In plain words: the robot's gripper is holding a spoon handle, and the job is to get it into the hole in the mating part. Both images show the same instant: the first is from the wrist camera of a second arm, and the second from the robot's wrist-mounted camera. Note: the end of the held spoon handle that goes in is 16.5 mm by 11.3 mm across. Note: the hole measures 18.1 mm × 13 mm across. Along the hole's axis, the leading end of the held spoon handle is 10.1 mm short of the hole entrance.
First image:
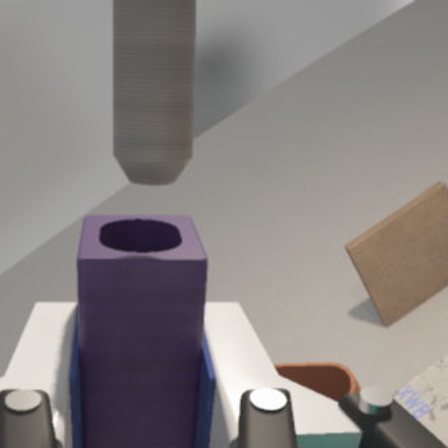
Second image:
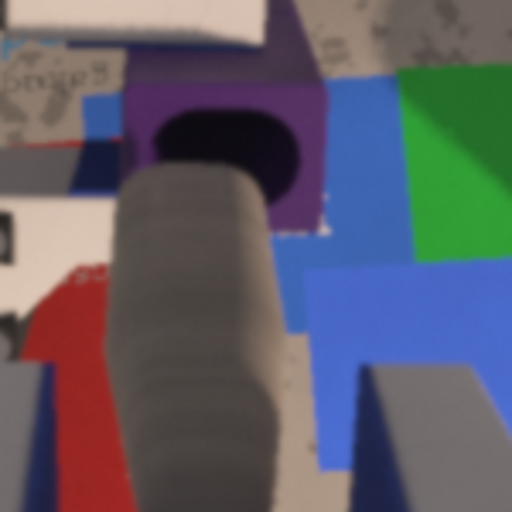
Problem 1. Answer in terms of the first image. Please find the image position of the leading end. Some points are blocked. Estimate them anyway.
(151, 178)

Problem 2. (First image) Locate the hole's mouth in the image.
(140, 234)

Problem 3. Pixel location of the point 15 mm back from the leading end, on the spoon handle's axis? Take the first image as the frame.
(152, 76)

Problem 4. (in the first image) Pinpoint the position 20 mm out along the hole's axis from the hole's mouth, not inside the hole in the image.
(141, 108)

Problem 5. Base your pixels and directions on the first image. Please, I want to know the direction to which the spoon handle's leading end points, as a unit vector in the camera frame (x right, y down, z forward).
[0.00, 0.90, 0.44]

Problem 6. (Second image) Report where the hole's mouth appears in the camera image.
(224, 160)

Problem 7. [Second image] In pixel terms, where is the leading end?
(188, 200)

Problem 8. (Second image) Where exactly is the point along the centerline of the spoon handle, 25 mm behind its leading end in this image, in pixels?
(193, 289)

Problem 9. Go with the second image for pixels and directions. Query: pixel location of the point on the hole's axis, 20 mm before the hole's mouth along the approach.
(232, 220)

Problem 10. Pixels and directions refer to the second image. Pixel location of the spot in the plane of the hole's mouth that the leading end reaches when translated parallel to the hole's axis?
(186, 170)

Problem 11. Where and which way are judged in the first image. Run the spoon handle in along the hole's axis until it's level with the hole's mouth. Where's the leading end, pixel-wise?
(150, 243)

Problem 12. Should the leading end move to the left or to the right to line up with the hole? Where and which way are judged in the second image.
Right

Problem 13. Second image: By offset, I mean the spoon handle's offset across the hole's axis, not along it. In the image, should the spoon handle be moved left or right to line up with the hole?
Right

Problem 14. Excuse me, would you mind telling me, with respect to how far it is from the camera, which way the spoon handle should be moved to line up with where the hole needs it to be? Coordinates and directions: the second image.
Nearer the camera

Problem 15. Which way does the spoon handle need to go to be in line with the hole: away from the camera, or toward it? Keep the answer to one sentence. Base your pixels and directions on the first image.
It needs to go away from the camera.

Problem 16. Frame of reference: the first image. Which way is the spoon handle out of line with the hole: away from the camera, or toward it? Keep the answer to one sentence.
It is out of line toward the camera.
